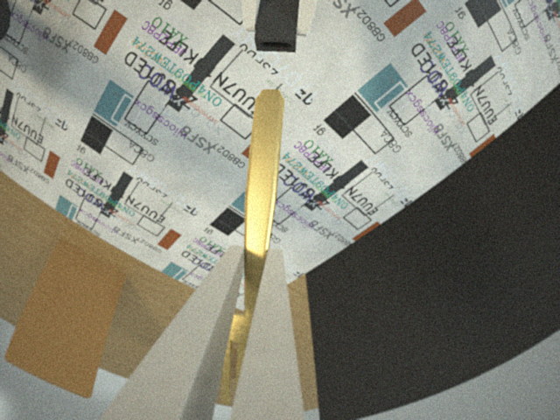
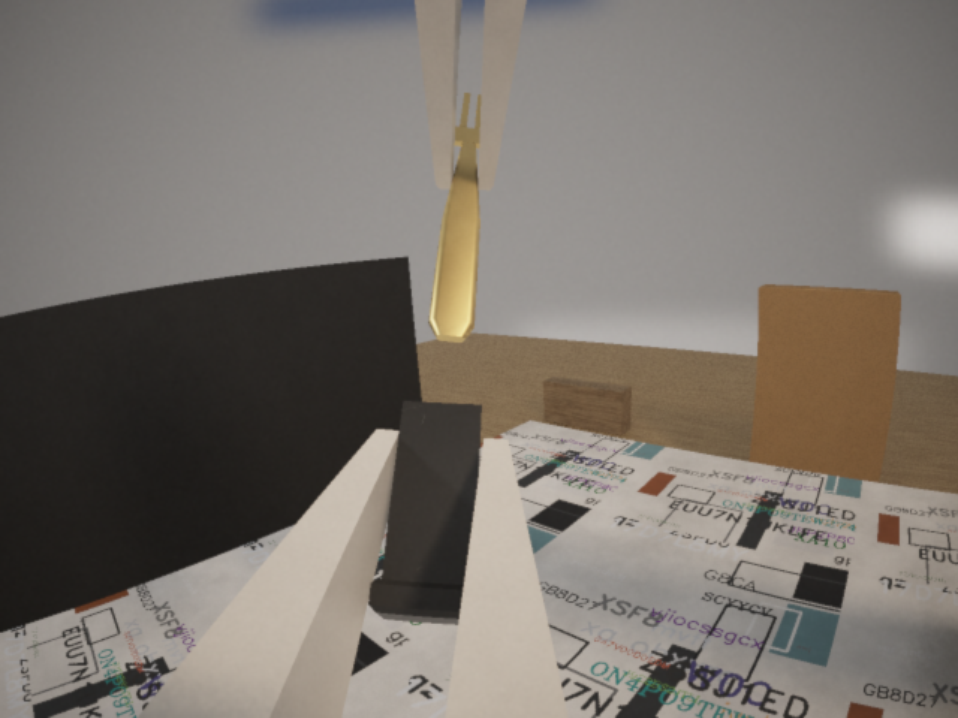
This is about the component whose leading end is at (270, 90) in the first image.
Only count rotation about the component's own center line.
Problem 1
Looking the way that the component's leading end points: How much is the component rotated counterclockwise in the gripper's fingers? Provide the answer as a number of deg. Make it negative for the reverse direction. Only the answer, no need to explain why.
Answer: +7
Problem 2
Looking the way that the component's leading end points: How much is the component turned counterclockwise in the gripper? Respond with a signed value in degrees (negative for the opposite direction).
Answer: +7
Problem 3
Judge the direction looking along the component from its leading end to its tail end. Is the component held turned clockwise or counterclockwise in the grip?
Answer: Clockwise
